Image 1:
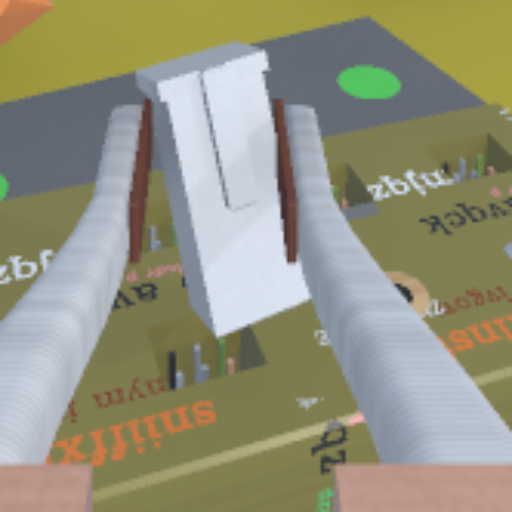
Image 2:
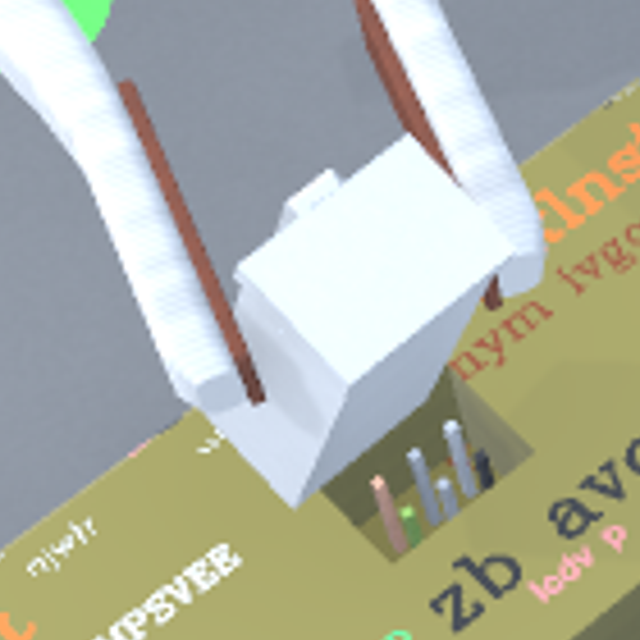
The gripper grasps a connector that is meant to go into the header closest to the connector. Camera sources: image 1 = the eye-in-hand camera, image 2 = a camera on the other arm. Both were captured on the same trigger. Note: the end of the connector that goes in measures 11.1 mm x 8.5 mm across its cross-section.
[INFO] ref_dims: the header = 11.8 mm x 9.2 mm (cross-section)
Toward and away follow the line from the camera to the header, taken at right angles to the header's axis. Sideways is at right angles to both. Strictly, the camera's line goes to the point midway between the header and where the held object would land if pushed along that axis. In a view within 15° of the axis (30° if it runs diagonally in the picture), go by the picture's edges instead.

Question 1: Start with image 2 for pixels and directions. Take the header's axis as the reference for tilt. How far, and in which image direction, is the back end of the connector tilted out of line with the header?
13° to the right
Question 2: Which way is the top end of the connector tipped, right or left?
It's tipped right.
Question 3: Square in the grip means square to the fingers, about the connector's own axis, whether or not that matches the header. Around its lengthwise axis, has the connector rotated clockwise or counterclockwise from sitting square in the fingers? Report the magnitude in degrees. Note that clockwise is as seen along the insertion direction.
Counterclockwise, 20°
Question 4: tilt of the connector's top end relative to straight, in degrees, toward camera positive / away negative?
+16°
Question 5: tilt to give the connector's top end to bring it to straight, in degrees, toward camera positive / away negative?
-16°
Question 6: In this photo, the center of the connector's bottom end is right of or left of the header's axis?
Left
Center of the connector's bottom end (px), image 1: (250, 304)
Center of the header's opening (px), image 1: (205, 345)
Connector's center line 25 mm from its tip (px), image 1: (202, 78)
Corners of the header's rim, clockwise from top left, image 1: (145, 327), (240, 303), (267, 364), (165, 392)
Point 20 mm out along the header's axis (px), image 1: (204, 193)
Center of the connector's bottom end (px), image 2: (313, 406)
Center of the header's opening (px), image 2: (419, 462)
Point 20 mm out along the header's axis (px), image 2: (369, 302)
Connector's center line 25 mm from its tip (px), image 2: (374, 269)
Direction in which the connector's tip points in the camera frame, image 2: [-0.34, 0.34, 0.88]
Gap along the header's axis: 7.6 mm
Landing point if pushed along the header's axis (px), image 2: (334, 463)
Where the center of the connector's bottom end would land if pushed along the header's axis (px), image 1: (249, 361)
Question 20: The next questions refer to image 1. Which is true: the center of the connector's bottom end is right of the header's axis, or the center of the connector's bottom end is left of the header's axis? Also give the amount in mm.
Right, 5.0 mm
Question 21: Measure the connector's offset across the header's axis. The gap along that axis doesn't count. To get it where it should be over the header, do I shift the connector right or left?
left
